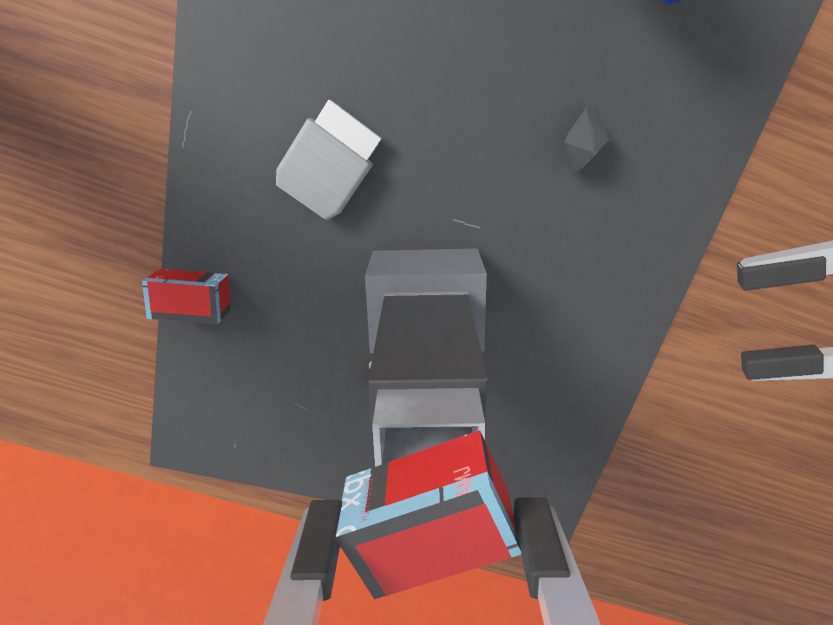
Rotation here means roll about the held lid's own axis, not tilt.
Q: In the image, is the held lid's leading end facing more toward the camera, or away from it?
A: away
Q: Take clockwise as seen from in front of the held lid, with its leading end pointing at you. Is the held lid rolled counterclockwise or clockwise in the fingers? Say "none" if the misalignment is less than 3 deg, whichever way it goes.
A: clockwise
